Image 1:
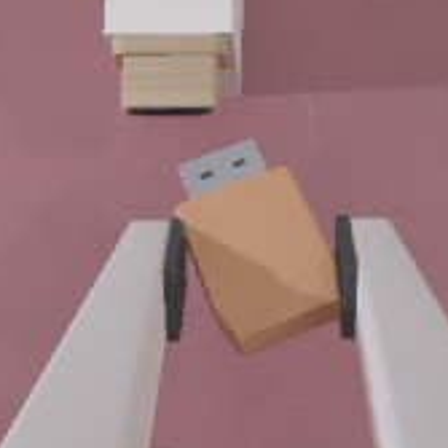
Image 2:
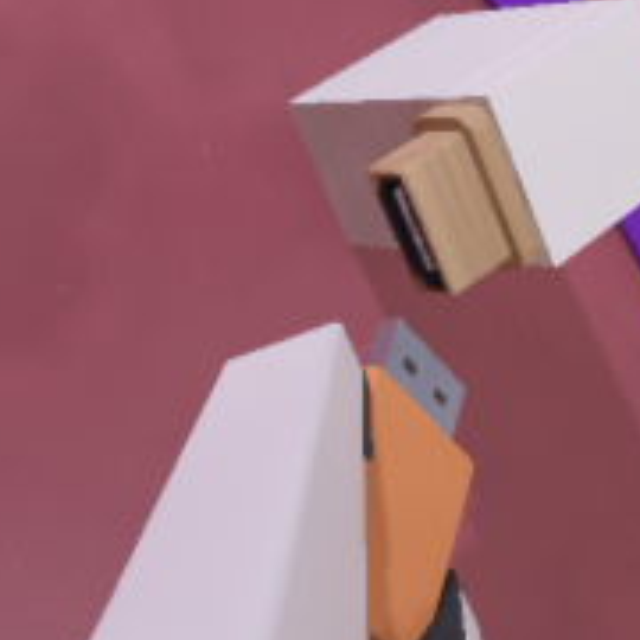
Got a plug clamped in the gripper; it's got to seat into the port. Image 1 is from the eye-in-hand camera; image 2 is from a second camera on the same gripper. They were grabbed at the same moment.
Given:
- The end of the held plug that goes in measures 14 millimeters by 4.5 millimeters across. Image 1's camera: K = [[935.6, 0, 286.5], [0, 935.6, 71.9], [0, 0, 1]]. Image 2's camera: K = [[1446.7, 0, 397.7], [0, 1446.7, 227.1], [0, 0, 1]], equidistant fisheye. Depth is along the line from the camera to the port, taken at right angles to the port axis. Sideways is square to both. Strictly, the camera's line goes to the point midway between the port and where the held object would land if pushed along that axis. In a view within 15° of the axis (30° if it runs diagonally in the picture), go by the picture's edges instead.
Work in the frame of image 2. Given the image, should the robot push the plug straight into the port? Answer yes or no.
No. Swing the plug's rear end 30° up in the image and 15° away from the camera, pivoting on its tip. Move the plug 12.4 mm up in the image and 4.7 mm away from the camera. Then push it straight in.
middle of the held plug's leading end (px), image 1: [216, 158]
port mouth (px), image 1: [170, 112]
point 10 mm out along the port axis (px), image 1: [169, 164]
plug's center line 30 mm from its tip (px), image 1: [279, 300]
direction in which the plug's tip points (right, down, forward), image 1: [-0.38, -0.69, 0.62]
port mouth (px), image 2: [409, 233]
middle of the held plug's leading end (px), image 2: [418, 355]
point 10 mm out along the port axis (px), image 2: [347, 274]
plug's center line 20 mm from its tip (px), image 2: [373, 502]
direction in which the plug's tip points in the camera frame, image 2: [0.25, -0.75, 0.62]
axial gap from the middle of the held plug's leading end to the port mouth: 10.8 mm
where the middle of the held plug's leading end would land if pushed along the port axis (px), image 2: [484, 307]
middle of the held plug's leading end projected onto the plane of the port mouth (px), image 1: [216, 99]

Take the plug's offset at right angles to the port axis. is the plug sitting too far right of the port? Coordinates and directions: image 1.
yes

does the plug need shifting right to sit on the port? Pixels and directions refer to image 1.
no

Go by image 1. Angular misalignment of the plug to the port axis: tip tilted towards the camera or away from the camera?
away

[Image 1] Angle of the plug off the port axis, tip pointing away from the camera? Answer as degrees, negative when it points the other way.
+27
